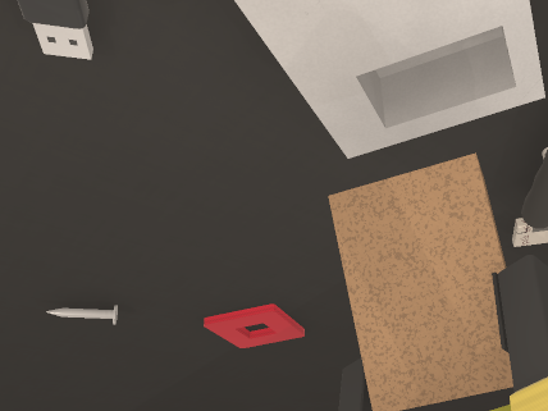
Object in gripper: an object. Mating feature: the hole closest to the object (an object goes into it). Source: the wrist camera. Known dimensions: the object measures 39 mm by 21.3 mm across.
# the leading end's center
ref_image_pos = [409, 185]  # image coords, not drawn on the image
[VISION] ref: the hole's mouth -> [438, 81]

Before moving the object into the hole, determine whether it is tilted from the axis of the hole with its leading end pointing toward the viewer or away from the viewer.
toward
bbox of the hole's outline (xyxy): [355, 25, 516, 128]
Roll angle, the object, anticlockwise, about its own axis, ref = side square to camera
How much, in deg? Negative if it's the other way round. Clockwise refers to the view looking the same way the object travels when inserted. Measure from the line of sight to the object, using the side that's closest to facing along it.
9
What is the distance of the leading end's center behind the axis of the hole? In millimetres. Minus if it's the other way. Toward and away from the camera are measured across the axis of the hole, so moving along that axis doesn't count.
8
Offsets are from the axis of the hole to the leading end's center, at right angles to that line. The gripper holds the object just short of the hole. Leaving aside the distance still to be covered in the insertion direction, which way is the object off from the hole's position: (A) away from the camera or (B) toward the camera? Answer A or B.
A
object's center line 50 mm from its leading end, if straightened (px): [432, 363]
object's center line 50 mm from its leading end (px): [451, 369]
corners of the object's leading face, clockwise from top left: [328, 195], [476, 152], [483, 176], [354, 213]
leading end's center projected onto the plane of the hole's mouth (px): [399, 110]
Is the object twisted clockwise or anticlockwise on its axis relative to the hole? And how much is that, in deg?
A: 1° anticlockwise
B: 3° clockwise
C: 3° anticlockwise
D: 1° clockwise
B
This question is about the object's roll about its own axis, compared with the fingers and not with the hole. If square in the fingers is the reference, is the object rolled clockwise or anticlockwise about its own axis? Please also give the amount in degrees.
clockwise, 25°
